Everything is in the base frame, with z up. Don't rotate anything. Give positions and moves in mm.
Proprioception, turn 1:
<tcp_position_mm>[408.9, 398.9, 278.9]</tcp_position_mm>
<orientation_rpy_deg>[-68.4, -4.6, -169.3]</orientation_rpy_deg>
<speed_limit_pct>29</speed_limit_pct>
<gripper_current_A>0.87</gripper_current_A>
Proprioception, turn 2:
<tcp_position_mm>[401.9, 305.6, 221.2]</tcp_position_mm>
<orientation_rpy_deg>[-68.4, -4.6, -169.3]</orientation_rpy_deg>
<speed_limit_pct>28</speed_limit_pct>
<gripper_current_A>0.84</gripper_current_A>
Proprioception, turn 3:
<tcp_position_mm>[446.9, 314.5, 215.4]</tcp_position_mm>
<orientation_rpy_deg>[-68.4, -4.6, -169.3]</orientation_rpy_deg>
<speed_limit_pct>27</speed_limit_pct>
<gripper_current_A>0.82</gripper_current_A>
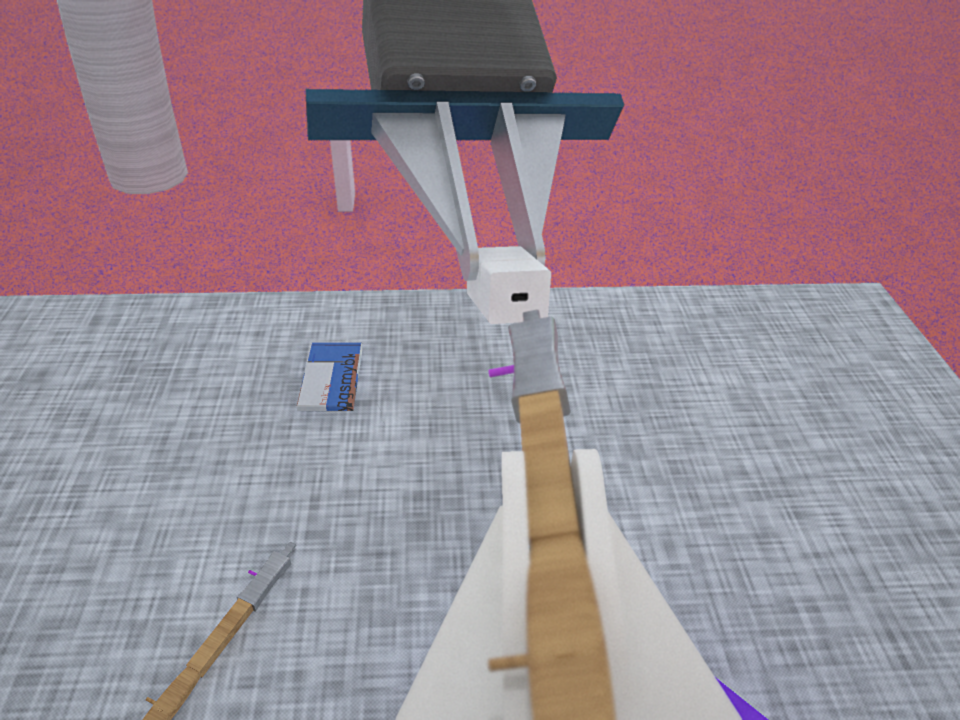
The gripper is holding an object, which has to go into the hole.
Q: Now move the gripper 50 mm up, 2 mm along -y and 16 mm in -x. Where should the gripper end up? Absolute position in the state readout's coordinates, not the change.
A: [430.9, 312.5, 265.4]

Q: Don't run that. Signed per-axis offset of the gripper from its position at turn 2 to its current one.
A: [45.0, 8.9, -5.8]
